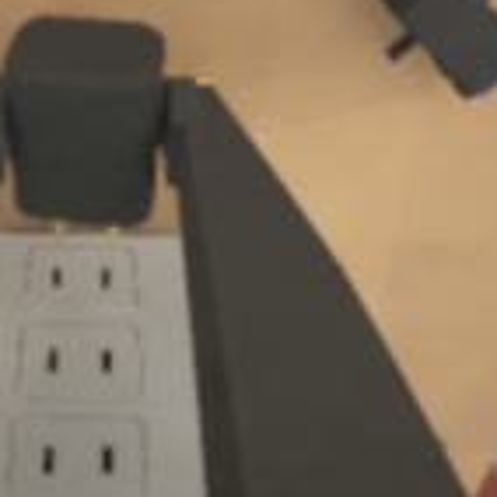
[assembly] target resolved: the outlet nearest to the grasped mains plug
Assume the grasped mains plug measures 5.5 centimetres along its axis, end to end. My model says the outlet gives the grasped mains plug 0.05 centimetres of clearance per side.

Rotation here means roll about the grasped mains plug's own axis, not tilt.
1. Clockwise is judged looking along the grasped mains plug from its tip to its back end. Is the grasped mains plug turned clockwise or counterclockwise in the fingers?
counterclockwise
